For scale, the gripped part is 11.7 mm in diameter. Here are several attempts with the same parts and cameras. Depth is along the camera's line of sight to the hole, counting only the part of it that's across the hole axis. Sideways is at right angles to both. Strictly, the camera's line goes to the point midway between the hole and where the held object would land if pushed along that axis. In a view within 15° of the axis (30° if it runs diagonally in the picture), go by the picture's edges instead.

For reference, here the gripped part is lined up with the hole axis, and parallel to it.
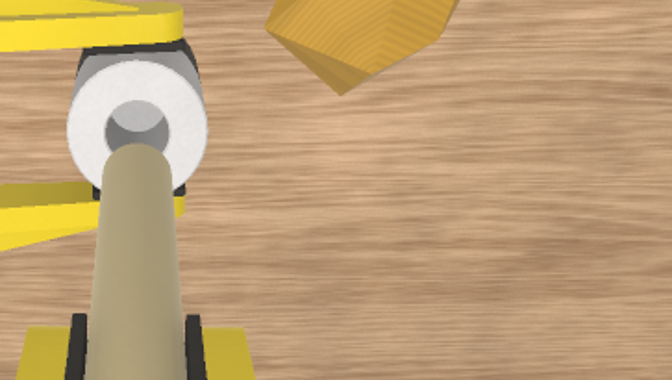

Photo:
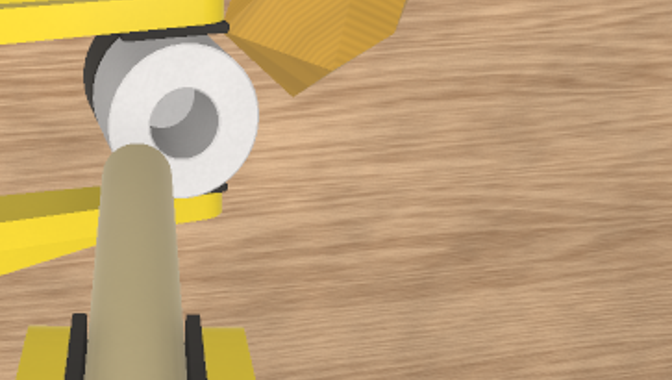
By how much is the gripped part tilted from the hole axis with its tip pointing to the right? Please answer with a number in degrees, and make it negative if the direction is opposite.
+10

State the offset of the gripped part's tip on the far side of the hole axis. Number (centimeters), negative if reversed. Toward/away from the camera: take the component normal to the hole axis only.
+0.06

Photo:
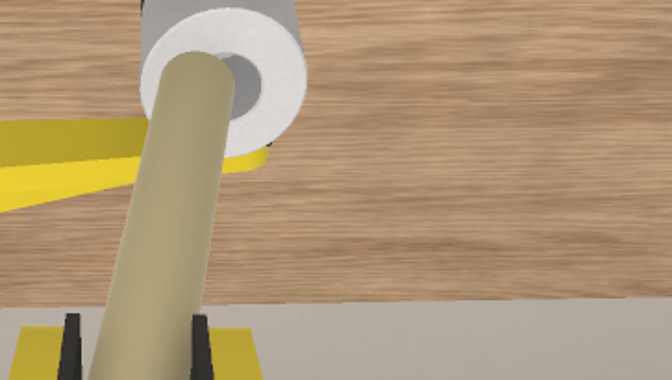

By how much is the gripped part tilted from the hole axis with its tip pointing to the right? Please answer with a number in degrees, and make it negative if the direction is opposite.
+9

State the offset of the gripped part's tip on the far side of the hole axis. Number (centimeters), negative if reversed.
-0.24

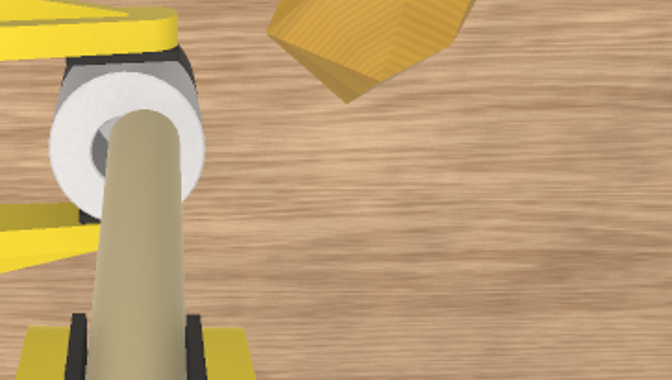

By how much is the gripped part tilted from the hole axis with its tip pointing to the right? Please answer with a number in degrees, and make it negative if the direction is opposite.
+1

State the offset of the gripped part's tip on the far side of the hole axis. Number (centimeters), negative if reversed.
-0.28

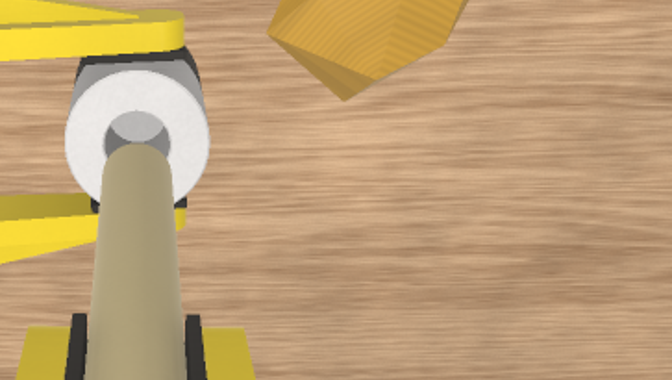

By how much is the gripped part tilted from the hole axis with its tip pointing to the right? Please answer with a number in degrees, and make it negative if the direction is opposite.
0

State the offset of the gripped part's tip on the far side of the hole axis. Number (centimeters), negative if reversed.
+0.01

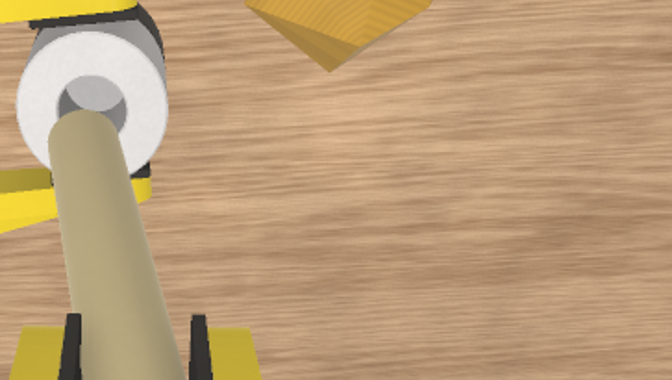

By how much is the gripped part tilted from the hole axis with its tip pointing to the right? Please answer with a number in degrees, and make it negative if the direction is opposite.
-9

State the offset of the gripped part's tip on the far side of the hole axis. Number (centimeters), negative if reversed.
+0.14

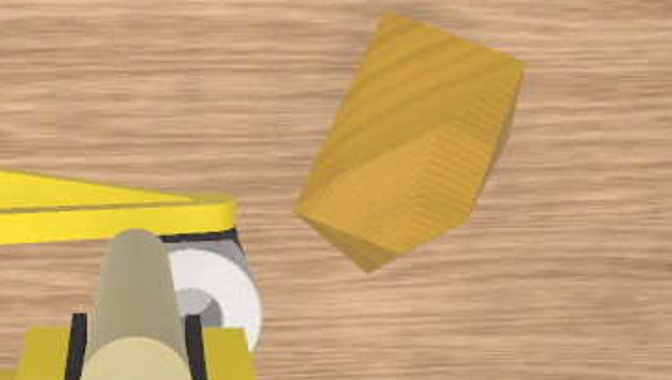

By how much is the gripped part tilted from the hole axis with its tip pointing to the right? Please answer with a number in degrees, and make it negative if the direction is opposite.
-1

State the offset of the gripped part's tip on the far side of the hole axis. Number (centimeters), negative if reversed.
-1.20

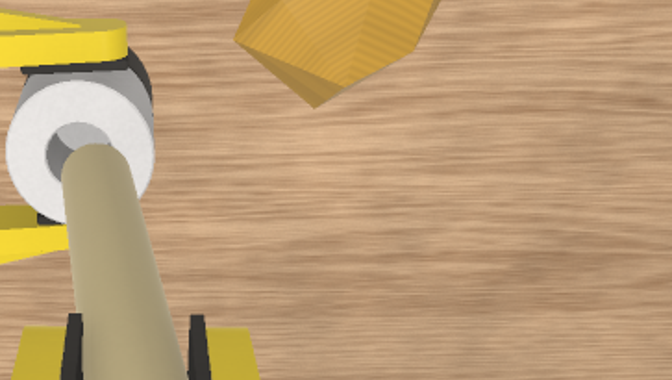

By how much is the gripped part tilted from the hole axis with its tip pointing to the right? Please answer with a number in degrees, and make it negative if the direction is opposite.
-6

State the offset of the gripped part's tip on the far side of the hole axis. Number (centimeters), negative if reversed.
-0.09
